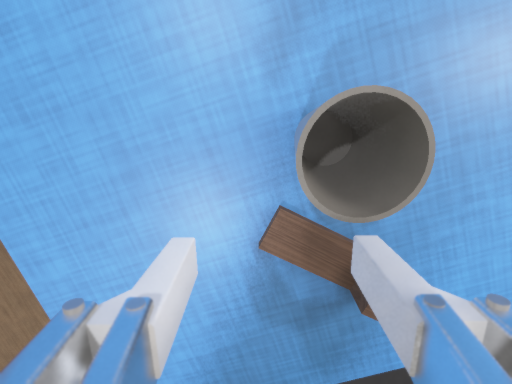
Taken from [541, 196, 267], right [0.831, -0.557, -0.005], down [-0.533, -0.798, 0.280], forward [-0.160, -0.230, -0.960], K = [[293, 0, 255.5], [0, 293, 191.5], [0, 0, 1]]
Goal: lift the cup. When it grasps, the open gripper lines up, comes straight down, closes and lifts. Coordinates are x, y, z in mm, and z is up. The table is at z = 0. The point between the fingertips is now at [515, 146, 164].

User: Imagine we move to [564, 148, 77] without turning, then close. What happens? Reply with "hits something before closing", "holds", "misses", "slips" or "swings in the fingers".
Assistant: holds
